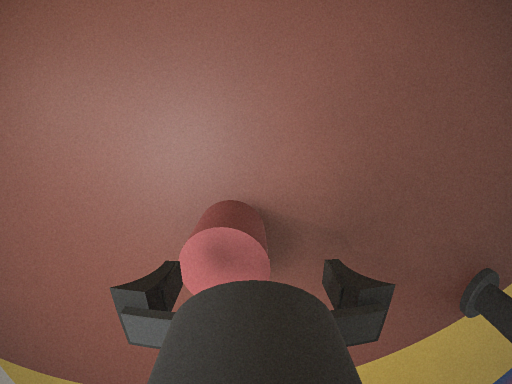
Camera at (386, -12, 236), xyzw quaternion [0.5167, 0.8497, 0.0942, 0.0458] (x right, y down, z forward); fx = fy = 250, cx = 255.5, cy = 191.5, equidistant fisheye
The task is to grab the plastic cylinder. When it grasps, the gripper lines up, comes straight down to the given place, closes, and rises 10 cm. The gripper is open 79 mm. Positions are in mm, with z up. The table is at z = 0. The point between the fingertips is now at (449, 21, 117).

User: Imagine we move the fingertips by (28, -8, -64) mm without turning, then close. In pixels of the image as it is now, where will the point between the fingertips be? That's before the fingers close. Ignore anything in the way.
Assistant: (227, 256)

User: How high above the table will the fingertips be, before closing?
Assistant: 53 mm

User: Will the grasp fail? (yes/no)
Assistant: no
